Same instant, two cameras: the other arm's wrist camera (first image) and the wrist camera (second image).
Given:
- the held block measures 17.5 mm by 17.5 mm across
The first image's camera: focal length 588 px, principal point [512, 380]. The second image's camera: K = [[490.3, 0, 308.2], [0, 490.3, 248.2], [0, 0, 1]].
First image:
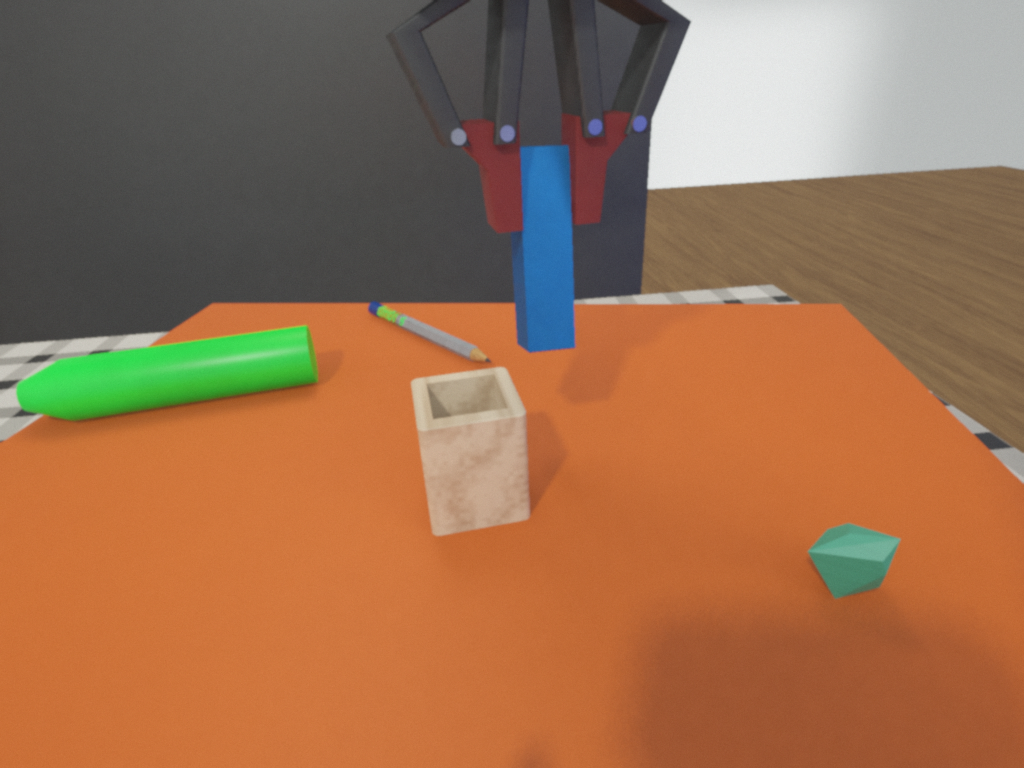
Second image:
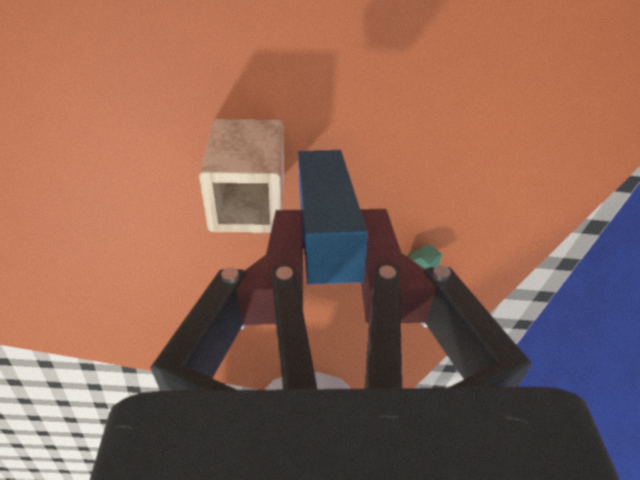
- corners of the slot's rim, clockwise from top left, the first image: [426, 383], [494, 374], [508, 408], [432, 419]
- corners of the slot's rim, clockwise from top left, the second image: [212, 182], [268, 183], [270, 224], [218, 224]
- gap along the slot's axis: 3 mm
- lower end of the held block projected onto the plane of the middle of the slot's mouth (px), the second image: [319, 165]
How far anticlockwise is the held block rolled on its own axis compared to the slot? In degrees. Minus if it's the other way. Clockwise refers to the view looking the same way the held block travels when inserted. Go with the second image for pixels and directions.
1.6
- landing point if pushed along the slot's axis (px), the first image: [545, 354]
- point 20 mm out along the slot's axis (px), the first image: [460, 341]
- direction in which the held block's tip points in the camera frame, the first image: [0.06, 0.97, 0.25]
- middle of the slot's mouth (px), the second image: [242, 204]
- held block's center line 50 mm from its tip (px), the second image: [330, 228]
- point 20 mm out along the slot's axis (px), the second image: [238, 235]
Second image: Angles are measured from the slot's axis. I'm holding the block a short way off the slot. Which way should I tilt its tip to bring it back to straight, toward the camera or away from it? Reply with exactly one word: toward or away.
toward
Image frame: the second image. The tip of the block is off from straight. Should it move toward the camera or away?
toward
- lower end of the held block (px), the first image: [545, 346]
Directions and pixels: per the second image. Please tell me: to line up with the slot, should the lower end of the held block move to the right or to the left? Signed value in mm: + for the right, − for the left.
-32
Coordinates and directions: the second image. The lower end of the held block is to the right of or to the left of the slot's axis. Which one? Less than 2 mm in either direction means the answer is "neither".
right
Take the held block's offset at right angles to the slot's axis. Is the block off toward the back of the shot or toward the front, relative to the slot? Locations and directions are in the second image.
Toward the front
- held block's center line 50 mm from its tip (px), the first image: [539, 207]
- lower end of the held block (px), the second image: [319, 170]
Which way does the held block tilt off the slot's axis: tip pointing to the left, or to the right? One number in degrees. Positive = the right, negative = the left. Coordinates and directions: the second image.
-1.3
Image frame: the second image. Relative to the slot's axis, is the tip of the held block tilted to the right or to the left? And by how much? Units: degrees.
left, 1.3°
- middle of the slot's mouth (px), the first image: [465, 395]
